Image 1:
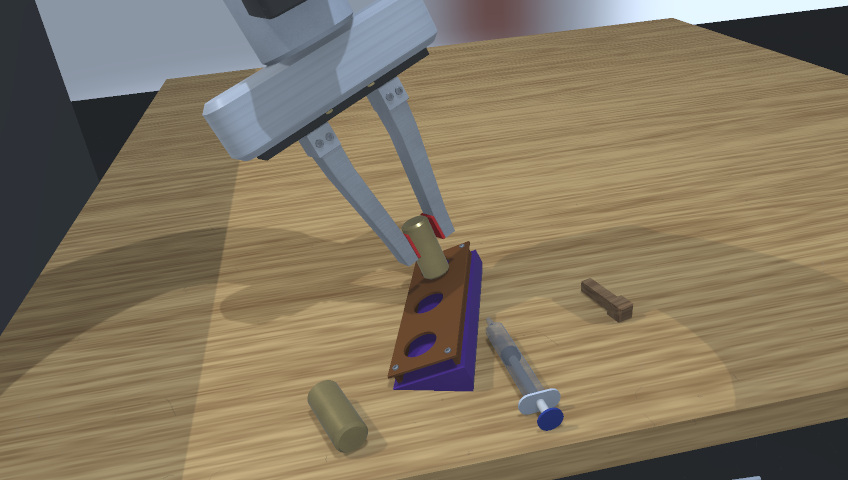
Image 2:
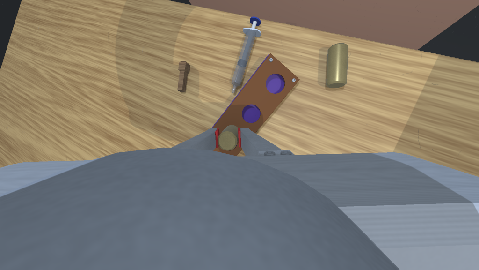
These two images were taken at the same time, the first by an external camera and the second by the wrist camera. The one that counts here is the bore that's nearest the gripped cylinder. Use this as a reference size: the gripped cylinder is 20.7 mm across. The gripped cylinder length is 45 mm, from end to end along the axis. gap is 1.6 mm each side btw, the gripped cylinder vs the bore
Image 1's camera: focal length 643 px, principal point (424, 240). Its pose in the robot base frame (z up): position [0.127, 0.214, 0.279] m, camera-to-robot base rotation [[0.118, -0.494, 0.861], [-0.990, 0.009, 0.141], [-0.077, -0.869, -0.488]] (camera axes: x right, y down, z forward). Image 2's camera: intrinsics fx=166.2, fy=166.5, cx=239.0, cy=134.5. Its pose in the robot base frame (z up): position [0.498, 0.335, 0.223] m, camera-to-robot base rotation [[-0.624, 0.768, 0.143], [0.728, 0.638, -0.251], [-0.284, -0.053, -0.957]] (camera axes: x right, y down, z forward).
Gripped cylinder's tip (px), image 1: (437, 272)
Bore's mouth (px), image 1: (435, 267)
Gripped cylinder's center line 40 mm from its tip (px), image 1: (416, 227)
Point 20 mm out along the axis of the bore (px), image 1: (423, 246)
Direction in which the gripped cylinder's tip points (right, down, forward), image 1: [0.39, 0.85, 0.35]
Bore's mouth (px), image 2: (228, 142)
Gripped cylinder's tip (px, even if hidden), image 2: (232, 132)
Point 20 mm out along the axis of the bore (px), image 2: (227, 146)
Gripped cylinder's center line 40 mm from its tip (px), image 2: (227, 140)
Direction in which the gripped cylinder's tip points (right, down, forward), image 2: [0.07, -0.21, 0.97]
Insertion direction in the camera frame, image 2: [-0.02, -0.20, 0.98]
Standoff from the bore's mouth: 0.14 cm
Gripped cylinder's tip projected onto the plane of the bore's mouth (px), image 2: (232, 132)
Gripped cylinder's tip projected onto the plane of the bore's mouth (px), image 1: (438, 274)

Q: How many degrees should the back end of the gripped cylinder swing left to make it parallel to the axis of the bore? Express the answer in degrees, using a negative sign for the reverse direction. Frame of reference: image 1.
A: +5

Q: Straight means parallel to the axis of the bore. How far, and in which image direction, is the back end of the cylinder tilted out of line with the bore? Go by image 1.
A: 5° to the right

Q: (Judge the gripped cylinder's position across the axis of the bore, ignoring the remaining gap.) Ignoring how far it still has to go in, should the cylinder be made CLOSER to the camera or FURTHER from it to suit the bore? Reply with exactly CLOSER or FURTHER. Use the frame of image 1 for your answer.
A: FURTHER

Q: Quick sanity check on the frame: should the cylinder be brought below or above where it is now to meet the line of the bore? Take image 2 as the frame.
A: Below

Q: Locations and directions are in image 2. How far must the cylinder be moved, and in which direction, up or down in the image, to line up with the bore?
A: 12.7 mm down
